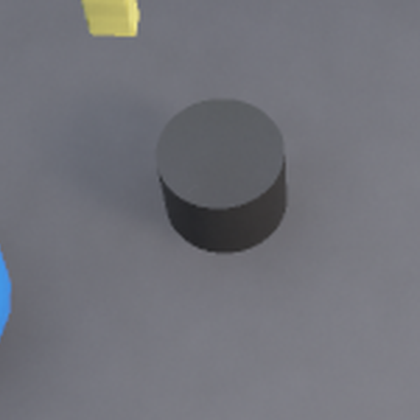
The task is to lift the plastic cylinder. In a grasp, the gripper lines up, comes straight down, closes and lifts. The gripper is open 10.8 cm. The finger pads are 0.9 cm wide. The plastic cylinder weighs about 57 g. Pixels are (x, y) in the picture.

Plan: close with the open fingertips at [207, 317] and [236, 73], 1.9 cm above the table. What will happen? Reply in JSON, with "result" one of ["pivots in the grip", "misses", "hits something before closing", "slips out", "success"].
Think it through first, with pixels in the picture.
Way in: clear.
The fingers overlap it by 1.5 cm from their tips.
Width at the pads: 4.8 cm
Once gripped, the pads press on it head-on.
Weight: about 57 g
Center of mass: [223, 176], 0.1 cm horizontally from the middle of where it's gripped
The pads can hold that.
Answer: {"result": "success"}
